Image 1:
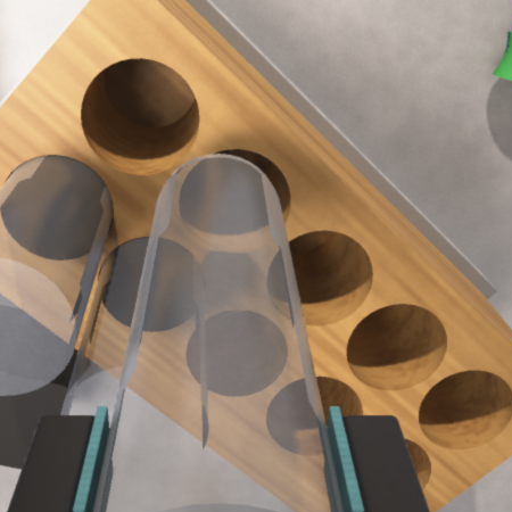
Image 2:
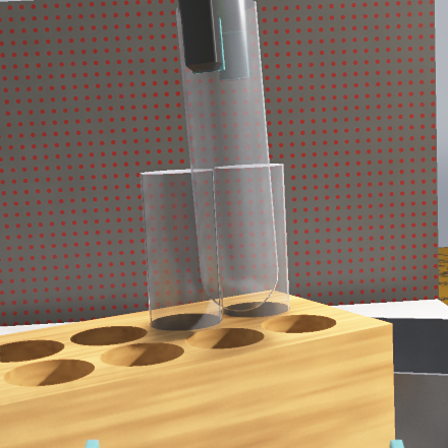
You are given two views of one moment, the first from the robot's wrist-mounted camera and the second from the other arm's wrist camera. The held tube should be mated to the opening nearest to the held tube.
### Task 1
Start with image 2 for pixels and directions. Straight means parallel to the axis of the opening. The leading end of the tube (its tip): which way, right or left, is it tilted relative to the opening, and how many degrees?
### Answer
Right, 2°
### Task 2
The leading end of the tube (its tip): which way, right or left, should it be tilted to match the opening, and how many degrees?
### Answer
Left, 2°
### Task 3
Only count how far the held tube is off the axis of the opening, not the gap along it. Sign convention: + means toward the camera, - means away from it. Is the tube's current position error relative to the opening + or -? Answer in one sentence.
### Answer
The error is -.
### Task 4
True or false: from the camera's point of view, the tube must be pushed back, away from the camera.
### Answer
False
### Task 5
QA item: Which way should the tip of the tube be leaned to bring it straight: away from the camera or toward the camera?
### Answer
The tip should be leaned 3° away from the camera.
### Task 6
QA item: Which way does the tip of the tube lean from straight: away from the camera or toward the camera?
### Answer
The tip leans 3° toward the camera.
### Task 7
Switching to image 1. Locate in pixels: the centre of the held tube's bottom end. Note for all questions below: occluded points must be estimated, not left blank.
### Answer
[218, 193]
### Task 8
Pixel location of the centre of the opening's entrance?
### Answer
[234, 203]
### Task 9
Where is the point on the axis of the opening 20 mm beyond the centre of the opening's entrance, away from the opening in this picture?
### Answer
[239, 233]
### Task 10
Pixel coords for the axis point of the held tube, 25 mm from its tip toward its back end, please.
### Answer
[218, 238]
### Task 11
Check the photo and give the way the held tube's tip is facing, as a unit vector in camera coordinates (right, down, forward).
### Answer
[0.00, -0.44, 0.90]
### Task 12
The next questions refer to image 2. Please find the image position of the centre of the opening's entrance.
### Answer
[224, 337]
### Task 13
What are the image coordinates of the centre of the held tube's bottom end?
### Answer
[242, 310]
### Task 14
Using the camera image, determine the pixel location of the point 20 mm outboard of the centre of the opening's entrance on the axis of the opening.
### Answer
[221, 284]
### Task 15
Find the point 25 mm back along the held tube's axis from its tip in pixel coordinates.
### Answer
[236, 242]
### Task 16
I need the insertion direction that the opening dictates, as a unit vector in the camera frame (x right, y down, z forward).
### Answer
[0.05, 0.99, 0.14]
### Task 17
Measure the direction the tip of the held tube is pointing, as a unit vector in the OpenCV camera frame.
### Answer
[0.09, 0.99, 0.10]
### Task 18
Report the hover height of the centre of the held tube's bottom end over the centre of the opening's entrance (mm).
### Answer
9.5 mm
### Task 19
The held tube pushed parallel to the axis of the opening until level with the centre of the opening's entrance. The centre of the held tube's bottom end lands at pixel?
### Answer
[244, 335]
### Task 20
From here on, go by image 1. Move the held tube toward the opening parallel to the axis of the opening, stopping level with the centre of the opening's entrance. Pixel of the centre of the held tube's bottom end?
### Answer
[217, 181]
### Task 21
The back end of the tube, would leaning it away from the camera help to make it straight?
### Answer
No
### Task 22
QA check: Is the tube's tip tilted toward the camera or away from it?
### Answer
The tip is tilted 3° toward the camera.
